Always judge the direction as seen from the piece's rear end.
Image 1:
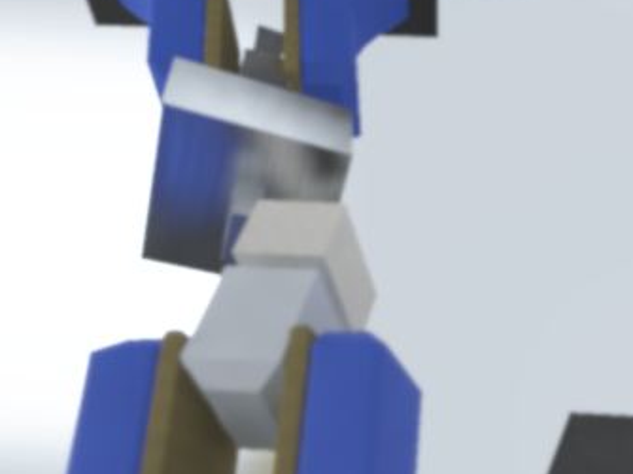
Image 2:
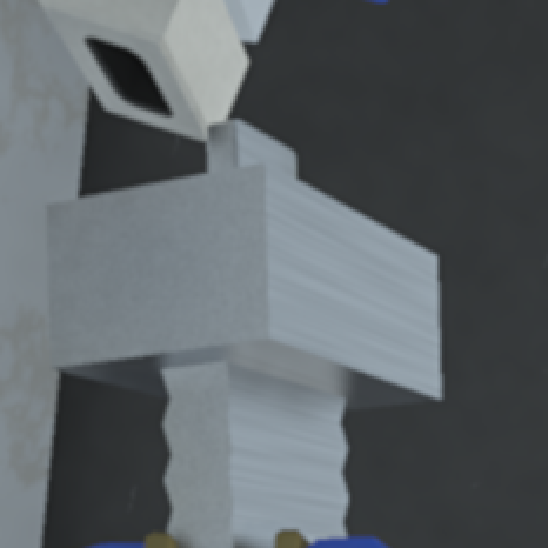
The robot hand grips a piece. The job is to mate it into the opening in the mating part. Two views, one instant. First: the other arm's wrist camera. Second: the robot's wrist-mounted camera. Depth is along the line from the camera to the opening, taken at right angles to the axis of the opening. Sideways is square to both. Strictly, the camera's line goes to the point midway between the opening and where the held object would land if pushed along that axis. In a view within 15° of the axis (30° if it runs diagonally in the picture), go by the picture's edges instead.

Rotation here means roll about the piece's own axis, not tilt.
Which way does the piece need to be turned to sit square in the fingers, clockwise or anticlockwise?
clockwise
